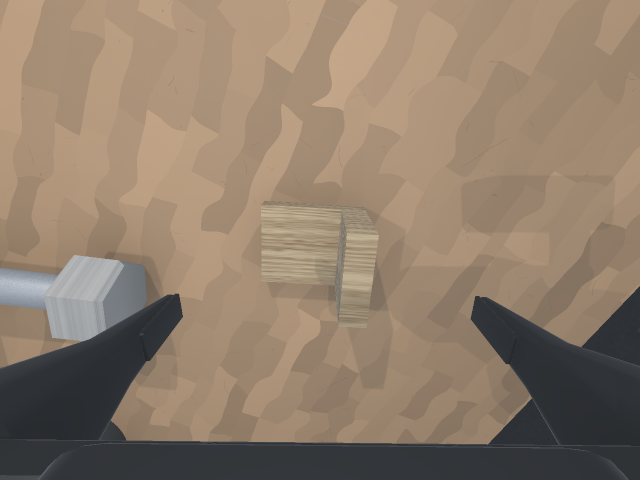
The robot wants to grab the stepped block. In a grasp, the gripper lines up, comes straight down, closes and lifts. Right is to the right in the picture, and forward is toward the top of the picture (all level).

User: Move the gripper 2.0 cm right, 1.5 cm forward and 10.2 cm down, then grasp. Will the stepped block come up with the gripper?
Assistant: No

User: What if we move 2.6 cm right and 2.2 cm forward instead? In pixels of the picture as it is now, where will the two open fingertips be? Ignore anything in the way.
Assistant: (255, 243) and (570, 245)

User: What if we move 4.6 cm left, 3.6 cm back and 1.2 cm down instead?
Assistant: (95, 364) and (331, 367)

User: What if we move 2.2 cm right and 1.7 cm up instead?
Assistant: (233, 339) and (581, 342)

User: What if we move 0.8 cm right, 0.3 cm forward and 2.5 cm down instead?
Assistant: (227, 265) and (464, 267)

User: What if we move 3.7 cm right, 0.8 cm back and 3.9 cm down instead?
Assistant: (301, 274) and (510, 276)

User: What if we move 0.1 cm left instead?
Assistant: (177, 305) and (468, 307)

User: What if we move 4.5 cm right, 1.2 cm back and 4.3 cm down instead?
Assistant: (318, 278) and (520, 280)

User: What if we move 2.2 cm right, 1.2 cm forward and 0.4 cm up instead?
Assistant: (242, 276) and (558, 279)
